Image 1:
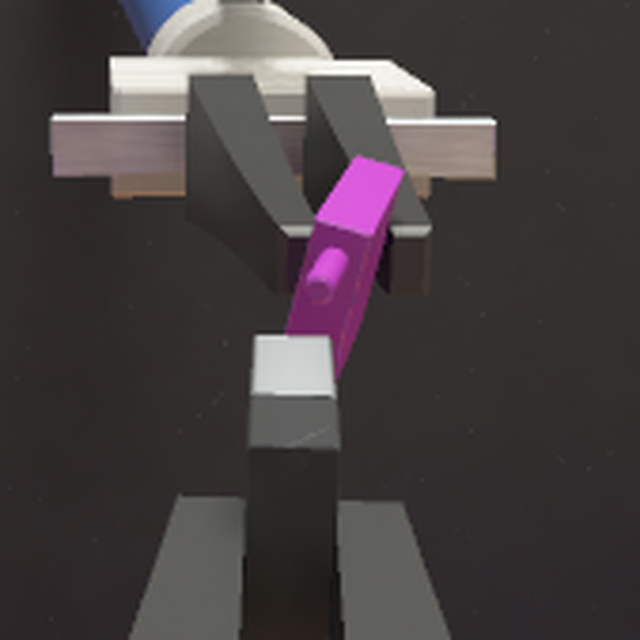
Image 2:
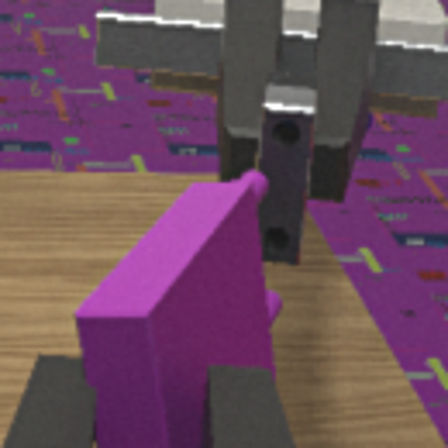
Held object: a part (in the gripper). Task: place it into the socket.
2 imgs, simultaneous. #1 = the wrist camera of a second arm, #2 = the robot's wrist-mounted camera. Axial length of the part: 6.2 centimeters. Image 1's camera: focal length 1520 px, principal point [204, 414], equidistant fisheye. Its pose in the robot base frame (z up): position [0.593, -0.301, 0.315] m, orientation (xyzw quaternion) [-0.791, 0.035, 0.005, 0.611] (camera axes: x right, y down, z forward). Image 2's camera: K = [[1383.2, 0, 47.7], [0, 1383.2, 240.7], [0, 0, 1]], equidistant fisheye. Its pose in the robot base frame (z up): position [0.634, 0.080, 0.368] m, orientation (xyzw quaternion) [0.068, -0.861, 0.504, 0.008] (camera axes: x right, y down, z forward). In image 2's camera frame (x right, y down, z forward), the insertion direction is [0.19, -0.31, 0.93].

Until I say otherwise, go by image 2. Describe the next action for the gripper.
Tilt the part's back end 10.0 degrees to the right and 3.9 degrees nearer to the camera, pivoting on its tip. Roll it 12.0 degrees clockwise, as seen from its back end. Move the part 1.7 mm to the right and 0.7 mm nearer to the camera. Then push it straight in.
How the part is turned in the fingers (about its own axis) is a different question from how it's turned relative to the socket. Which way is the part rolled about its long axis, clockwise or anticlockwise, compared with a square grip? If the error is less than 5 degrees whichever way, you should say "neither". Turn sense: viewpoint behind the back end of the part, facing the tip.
Anticlockwise
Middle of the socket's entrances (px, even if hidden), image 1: [288, 444]
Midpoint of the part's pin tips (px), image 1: [300, 354]
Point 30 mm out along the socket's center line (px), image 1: [287, 347]
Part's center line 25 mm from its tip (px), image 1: [327, 302]
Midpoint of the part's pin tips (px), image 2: [262, 243]
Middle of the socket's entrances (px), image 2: [281, 187]
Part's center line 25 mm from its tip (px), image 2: [219, 307]
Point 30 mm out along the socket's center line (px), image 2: [274, 241]
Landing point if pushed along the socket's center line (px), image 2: [270, 190]
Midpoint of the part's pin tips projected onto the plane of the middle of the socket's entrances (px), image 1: [303, 449]
